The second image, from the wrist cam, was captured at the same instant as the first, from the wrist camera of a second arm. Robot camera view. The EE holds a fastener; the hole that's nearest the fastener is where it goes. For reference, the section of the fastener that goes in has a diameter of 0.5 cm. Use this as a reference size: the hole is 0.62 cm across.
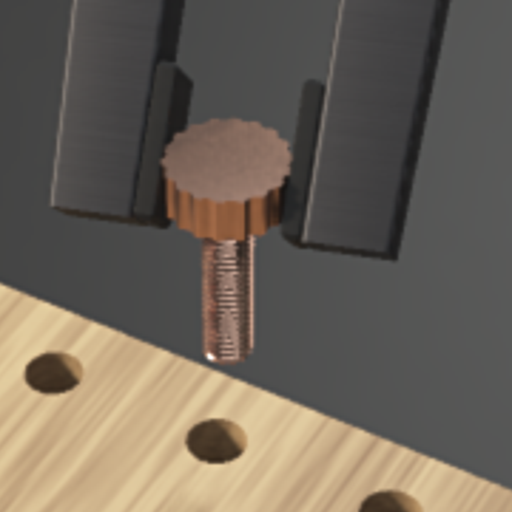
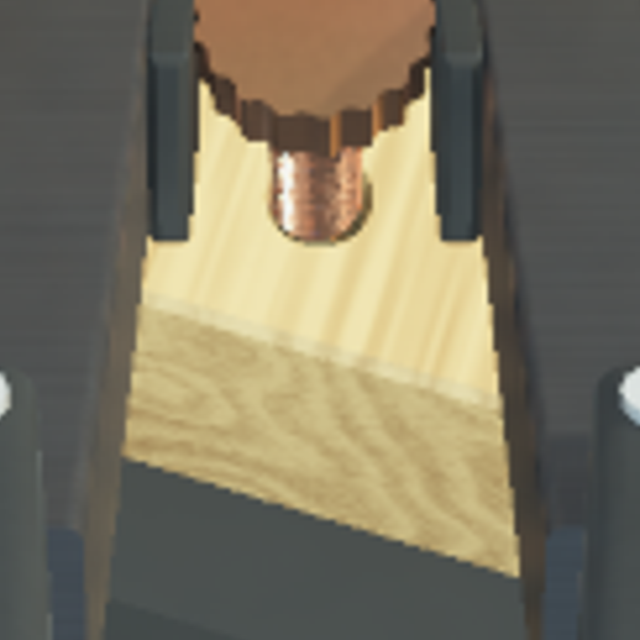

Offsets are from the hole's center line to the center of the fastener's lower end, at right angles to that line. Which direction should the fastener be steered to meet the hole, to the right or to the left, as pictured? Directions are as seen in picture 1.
It should be steered to the left.
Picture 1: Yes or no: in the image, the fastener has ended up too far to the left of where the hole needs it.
No
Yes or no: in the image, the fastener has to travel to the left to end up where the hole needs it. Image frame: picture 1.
Yes
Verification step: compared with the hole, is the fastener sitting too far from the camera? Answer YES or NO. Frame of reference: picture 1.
YES
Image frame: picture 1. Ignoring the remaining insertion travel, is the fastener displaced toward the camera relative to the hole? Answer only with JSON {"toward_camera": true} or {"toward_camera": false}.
{"toward_camera": false}
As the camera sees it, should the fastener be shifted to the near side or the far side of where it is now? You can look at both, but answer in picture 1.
the near side
